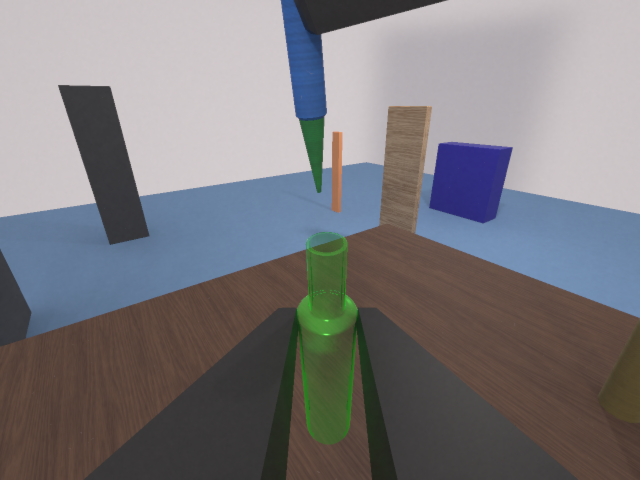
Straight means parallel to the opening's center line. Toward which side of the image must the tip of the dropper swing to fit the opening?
Left
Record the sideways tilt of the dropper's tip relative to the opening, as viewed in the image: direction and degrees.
Right, 4°
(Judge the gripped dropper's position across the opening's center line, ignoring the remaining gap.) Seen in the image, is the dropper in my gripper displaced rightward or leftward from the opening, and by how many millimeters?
Leftward, 2.3 mm
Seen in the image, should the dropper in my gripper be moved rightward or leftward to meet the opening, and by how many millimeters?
Rightward, 2.3 mm
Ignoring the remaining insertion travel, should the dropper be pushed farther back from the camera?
No.
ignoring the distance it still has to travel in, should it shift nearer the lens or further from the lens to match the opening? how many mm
nearer the lens, 26.9 mm
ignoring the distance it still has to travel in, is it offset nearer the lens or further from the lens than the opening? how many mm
further from the lens, 26.9 mm
